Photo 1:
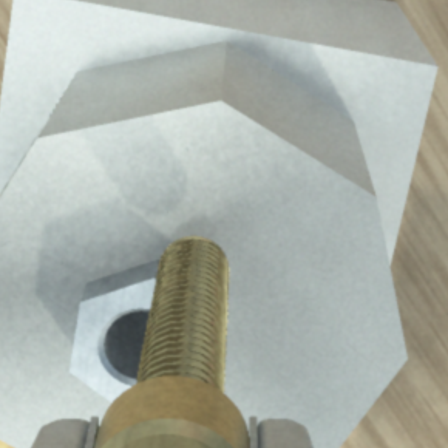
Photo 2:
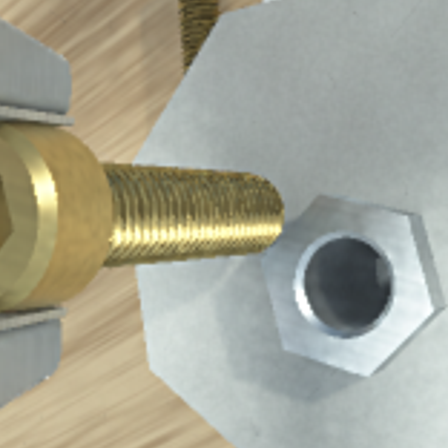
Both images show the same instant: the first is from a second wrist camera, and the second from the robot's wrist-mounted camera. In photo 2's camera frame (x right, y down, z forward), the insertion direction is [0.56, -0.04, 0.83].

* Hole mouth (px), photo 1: [141, 348]
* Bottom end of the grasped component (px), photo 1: [194, 266]
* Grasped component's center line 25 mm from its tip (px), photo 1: [185, 339]
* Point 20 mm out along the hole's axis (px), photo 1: [129, 412]
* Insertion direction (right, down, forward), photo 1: [-0.01, -0.28, 0.96]
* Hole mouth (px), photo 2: [344, 284]
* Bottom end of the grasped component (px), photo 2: [249, 213]
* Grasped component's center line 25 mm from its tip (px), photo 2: [164, 214]
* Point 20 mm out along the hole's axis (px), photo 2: [289, 295]
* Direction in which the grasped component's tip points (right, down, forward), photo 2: [0.56, -0.04, 0.83]
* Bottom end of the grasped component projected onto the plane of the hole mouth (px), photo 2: [249, 213]
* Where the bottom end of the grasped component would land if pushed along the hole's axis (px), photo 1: [194, 266]
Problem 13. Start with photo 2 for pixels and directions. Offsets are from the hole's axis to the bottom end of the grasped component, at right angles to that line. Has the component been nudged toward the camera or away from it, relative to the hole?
Away from it
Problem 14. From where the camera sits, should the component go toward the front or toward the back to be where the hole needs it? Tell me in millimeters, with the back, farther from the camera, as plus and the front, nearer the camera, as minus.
-13.6 mm
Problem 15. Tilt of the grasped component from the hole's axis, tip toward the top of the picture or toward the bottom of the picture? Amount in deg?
0°
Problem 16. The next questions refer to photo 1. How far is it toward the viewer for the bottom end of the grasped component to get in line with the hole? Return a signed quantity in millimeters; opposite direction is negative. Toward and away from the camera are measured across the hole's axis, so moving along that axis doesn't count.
-16.4
